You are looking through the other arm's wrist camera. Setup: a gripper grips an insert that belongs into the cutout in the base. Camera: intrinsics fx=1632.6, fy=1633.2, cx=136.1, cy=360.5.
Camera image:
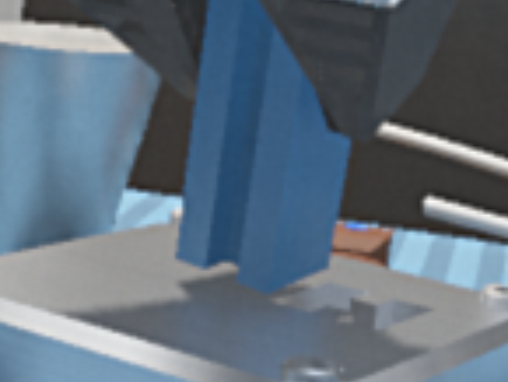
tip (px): [252, 263]
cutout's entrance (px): [352, 305]
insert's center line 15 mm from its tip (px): [269, 148]
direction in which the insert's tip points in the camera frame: [-0.11, 0.90, 0.41]
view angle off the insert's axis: 70 degrees
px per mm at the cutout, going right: 8.2
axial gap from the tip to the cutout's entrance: 3 mm
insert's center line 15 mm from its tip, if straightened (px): [266, 145]

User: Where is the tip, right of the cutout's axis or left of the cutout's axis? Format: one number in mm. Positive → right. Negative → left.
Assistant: -13

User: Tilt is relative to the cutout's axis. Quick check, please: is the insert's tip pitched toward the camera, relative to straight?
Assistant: No

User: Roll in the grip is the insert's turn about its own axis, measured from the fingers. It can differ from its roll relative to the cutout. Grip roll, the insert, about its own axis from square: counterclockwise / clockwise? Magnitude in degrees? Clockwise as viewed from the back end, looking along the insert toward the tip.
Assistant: 4 degrees counterclockwise

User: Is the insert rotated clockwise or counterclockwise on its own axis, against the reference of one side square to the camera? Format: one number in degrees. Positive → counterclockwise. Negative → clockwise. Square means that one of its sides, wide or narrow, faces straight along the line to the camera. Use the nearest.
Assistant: -32

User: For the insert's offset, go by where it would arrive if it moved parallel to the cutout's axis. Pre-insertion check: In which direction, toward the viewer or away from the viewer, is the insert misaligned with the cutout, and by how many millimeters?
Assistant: Away from the viewer, 4 mm

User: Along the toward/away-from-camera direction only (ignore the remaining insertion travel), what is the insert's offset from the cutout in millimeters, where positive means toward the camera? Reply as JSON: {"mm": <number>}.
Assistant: {"mm": -4}
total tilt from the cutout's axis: 7 degrees
